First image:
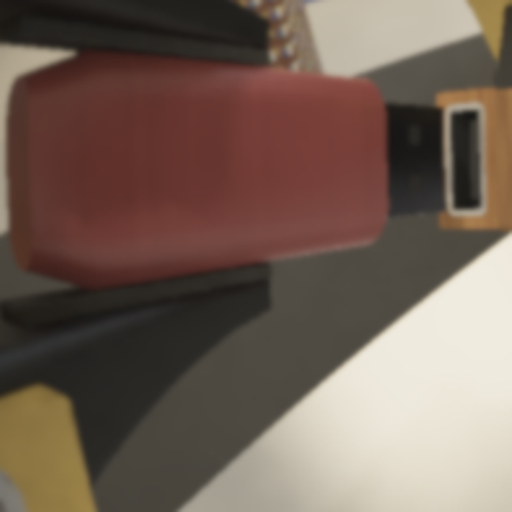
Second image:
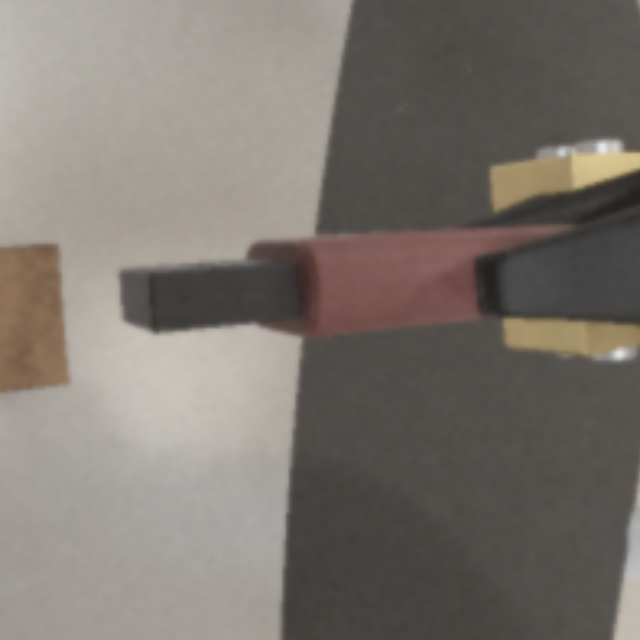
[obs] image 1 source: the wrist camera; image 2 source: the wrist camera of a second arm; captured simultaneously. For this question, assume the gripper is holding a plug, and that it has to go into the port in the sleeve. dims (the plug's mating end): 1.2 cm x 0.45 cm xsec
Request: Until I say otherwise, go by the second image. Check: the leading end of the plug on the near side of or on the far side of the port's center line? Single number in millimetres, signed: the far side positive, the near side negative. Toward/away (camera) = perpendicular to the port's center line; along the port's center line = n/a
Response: 0.0
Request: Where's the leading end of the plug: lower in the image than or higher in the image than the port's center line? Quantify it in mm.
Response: 0.0 mm
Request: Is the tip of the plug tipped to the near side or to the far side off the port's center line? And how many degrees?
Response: 0 deg
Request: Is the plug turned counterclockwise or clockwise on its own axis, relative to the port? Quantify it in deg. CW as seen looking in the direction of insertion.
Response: 0 deg
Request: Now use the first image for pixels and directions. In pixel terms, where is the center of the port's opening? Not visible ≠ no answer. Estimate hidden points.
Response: (465, 159)
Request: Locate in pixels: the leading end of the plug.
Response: (431, 160)
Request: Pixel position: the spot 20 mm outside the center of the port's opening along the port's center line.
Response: (355, 161)
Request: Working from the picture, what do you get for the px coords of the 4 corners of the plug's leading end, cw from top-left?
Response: (417, 109), (445, 106), (448, 212), (419, 212)
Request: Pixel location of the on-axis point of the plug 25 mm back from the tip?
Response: (269, 163)
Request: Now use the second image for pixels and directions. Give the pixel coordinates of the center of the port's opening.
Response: (49, 307)
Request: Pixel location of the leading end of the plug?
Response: (134, 299)
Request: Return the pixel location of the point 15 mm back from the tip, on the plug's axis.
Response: (307, 284)
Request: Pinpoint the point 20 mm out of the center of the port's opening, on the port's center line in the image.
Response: (287, 285)
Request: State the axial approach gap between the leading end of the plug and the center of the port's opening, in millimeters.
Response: 6.9
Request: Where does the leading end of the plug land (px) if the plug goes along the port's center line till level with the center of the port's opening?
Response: (49, 307)
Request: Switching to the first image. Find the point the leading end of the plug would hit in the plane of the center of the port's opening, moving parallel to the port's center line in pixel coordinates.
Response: (465, 159)
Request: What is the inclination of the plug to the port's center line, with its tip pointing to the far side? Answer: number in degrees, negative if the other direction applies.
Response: 0
